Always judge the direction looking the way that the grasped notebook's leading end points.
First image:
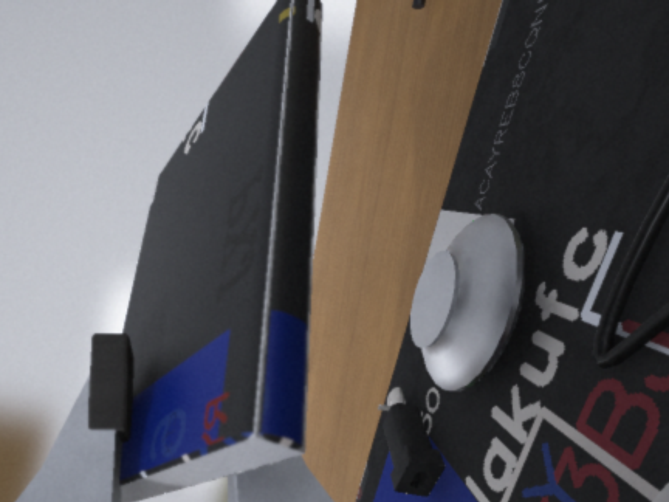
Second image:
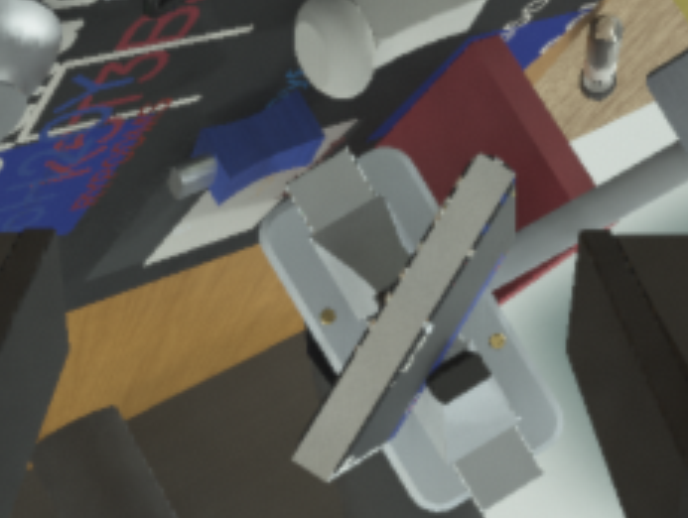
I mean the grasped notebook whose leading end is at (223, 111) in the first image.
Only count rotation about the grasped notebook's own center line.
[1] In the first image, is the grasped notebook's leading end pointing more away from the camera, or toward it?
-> Away
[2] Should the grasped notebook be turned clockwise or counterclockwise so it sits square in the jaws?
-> Counterclockwise
